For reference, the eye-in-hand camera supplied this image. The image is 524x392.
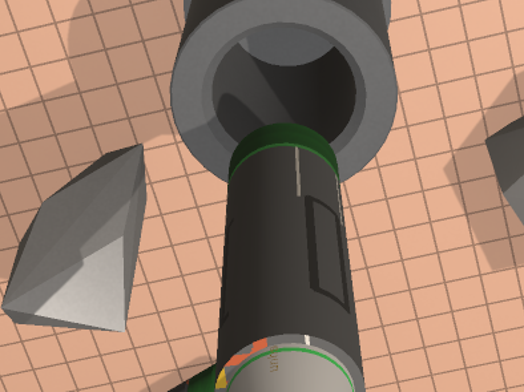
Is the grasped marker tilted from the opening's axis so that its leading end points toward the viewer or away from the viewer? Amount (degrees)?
0.2° away
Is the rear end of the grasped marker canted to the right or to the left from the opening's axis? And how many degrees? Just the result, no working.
1.9° right
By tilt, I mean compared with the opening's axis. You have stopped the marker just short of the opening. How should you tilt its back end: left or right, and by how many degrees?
Left, 1.9°
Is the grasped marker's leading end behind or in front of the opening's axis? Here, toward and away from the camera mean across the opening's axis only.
behind
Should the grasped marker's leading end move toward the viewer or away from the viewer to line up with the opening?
toward
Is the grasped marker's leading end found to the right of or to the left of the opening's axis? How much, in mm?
0.4 mm right
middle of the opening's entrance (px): (283, 98)
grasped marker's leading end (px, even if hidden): (283, 168)
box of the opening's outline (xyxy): [211, 31, 356, 162]
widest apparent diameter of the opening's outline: 145 px
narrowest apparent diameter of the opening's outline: 131 px
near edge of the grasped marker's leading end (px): (285, 125)
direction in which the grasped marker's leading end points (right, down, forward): [-0.04, -0.35, 0.94]
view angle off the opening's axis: 25.8°
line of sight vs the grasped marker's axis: 29.2°
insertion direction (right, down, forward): [-0.01, -0.35, 0.94]
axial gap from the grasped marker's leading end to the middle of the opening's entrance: 9.5 mm
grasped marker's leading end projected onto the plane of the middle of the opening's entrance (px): (284, 142)
